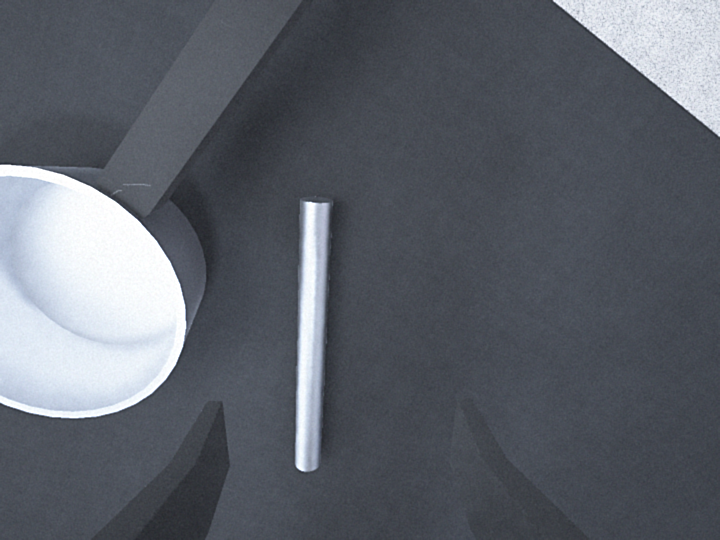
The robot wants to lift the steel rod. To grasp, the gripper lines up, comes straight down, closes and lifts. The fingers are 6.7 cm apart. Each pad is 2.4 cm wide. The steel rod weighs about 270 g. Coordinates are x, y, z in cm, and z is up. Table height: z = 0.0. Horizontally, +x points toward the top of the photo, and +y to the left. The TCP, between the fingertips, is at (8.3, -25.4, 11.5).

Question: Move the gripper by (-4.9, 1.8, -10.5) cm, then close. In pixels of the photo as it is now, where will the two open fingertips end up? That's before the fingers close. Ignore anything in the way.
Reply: (252, 371) and (369, 370)

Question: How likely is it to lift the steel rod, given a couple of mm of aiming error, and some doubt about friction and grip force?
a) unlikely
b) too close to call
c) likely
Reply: b
